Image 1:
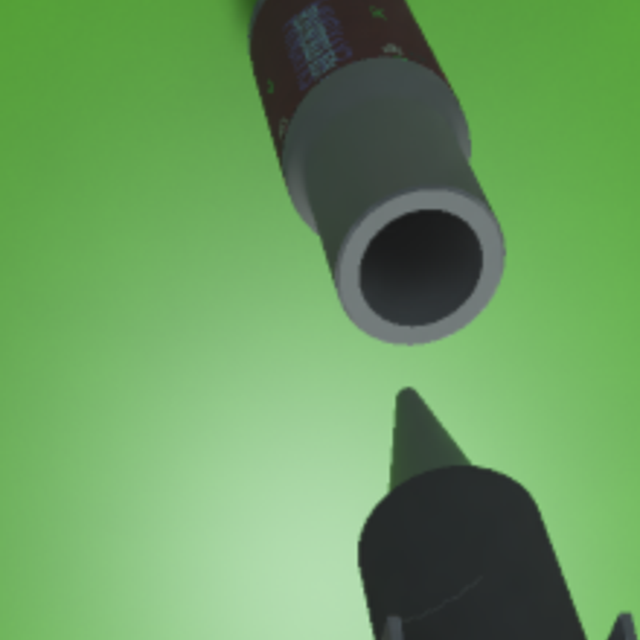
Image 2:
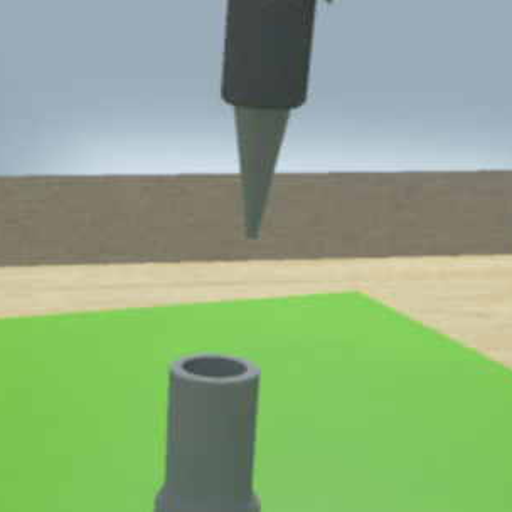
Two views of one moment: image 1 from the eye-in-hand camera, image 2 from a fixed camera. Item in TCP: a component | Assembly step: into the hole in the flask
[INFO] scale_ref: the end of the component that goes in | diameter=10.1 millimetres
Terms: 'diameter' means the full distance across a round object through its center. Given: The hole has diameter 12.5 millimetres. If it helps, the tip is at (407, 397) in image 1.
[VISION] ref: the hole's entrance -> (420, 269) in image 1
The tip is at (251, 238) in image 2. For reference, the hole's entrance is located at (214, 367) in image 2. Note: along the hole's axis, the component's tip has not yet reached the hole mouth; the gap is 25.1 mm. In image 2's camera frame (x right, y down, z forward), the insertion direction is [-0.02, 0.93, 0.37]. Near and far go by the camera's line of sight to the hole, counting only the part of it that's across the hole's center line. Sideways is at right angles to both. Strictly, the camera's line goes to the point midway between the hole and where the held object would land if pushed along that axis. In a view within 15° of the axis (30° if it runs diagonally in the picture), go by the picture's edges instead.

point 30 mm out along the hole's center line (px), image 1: (479, 416)
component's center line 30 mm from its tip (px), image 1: (461, 587)
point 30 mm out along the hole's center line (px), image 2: (222, 208)
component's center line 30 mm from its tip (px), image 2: (266, 63)
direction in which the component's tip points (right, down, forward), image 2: [-0.04, 0.93, 0.37]
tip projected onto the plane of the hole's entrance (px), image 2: (242, 370)
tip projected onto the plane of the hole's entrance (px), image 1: (366, 276)
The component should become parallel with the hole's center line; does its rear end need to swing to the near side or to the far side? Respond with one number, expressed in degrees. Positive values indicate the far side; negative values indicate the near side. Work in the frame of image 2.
0
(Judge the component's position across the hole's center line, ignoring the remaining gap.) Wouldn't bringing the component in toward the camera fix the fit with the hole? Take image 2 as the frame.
No
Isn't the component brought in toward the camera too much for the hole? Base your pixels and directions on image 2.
Yes
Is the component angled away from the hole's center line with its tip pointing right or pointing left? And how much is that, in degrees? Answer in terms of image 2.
left, 1 degree
